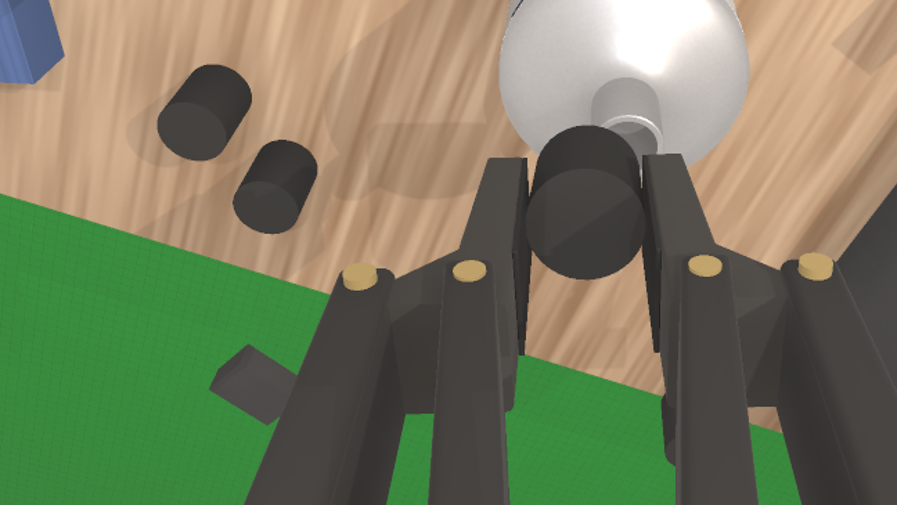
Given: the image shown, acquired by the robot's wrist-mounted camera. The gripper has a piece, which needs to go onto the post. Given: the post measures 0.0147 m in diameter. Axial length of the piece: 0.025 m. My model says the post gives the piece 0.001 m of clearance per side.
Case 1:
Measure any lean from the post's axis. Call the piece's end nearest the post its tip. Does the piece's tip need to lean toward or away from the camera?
It needs to lean toward the camera.

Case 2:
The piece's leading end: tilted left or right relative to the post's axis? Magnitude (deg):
0°

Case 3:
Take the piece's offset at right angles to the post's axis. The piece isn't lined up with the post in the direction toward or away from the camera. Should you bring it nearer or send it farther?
Nearer

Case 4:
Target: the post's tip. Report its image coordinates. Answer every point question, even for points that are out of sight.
x=627, y=147

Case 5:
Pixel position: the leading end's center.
x=587, y=174

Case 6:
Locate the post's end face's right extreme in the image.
x=664, y=146

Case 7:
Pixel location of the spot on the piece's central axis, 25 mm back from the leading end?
x=585, y=224

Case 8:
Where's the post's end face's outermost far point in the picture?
x=628, y=178

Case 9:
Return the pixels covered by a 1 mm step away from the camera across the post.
4.3

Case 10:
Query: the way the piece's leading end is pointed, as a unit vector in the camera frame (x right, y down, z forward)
[0.02, -0.35, 0.94]

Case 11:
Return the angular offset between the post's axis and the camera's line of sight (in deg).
32°

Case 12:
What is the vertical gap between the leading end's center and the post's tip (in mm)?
8 mm

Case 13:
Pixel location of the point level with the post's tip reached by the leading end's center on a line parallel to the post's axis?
x=587, y=153

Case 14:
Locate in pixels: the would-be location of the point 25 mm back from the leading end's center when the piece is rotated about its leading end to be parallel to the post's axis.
x=586, y=254
